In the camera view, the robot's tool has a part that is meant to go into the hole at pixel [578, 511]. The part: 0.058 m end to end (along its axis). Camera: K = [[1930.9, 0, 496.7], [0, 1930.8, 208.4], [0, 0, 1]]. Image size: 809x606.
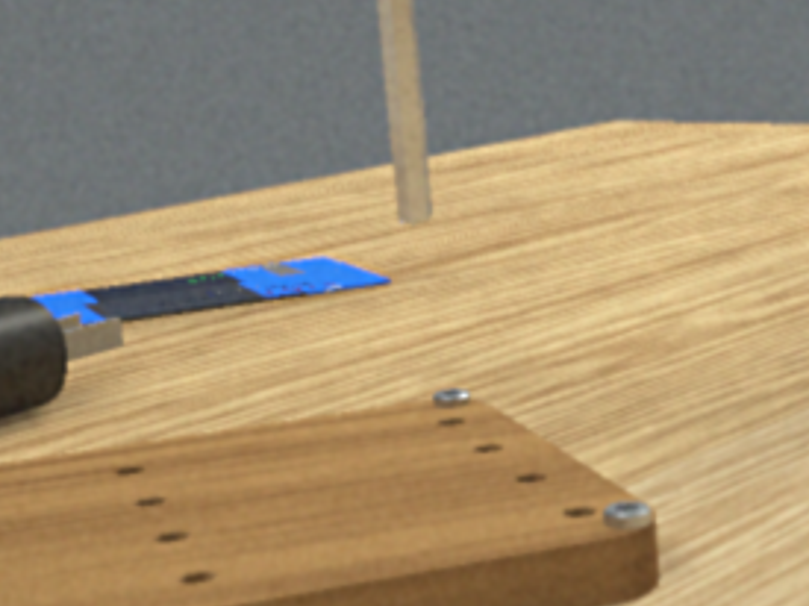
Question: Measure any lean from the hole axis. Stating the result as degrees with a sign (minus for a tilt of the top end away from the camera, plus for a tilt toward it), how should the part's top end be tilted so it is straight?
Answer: -14.1°
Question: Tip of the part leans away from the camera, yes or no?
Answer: Yes
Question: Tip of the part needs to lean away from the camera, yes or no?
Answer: No
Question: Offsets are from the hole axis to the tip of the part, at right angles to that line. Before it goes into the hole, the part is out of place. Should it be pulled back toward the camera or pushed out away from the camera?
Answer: Pushed out
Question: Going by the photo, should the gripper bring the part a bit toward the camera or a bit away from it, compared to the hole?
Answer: A bit away from the camera, 7.0 mm.
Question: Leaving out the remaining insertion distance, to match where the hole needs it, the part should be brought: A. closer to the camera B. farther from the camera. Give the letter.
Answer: B
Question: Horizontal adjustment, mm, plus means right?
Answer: 19.3 mm
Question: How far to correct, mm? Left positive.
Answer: -19.3 mm
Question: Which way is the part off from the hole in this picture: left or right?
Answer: left
